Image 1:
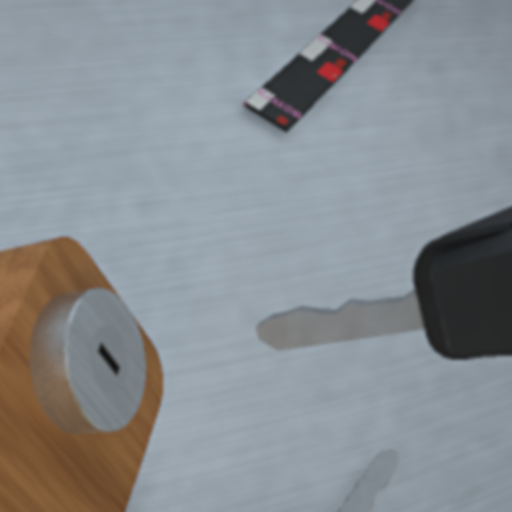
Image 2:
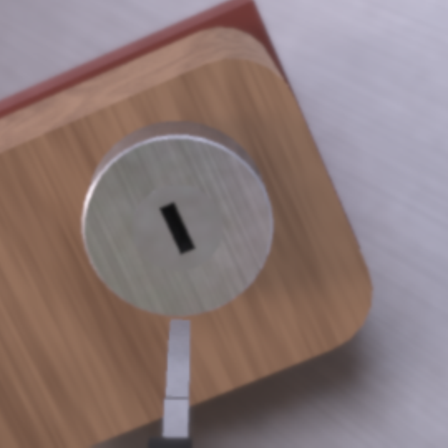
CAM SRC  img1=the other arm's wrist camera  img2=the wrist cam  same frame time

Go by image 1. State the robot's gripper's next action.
Roll the held key 24° counterclockwise, as seen from its back end. Move the held key 1 mm toward the bottom of the picture. Then push it straight in.
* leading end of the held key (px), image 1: (258,331)
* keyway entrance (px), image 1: (108,359)
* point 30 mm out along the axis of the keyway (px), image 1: (244,339)
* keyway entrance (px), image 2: (177,228)
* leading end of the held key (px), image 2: (180,329)
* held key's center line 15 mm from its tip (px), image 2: (177,407)
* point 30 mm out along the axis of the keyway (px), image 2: (178,324)
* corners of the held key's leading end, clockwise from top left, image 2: (171,319), (190,319), (190,338), (171,338)
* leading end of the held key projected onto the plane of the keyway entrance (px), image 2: (179,221)
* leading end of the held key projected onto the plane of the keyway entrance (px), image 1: (107,354)
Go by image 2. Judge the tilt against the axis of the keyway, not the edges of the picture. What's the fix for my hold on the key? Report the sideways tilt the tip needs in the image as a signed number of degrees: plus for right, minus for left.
-2°
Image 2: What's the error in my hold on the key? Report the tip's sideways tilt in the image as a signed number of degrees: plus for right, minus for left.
2°
